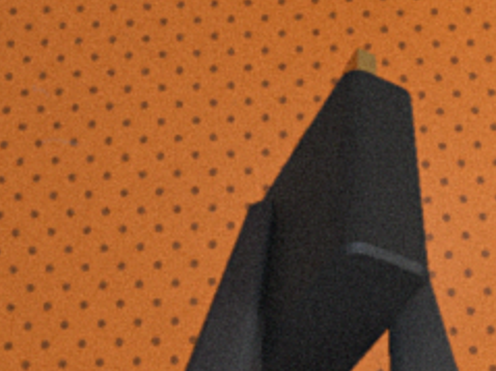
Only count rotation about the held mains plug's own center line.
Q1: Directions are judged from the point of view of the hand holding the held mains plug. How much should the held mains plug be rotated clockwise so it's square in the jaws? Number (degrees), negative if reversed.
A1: -30
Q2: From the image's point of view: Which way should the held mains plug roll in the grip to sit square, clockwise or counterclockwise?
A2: counterclockwise
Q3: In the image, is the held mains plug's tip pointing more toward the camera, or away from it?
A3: away
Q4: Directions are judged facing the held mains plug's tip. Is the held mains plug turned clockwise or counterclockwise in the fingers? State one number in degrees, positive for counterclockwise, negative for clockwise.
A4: 30
